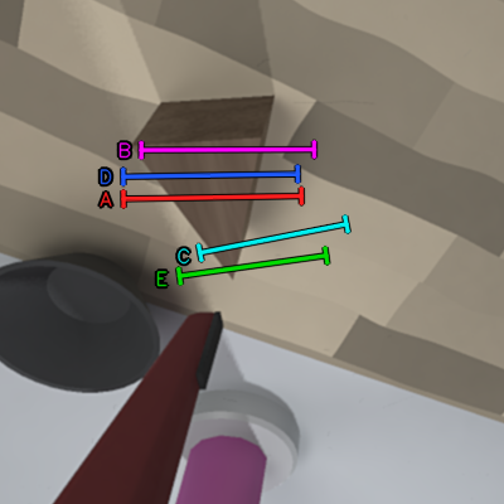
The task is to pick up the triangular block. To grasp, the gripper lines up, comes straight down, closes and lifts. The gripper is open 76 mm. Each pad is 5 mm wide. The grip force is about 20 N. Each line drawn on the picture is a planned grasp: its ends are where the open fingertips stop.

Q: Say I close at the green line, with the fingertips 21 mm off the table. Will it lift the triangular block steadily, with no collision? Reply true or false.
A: false
